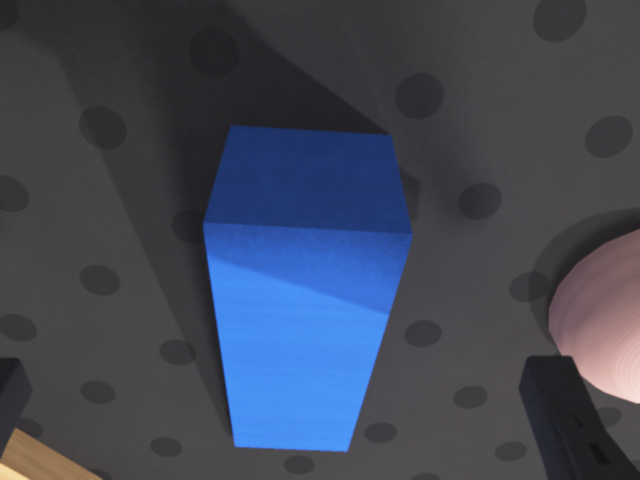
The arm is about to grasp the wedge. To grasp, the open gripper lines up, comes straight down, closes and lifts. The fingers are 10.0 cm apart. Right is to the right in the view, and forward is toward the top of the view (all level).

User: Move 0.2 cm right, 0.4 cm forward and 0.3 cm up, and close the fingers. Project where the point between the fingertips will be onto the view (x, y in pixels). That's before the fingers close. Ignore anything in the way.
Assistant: (282, 369)

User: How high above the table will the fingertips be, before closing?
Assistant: 3.5 cm

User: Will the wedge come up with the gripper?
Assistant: No.

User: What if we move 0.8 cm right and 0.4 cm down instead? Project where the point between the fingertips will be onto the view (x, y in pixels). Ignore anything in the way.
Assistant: (315, 359)

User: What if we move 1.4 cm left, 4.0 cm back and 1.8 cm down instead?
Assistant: (230, 428)

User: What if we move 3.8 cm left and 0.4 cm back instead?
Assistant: (92, 386)
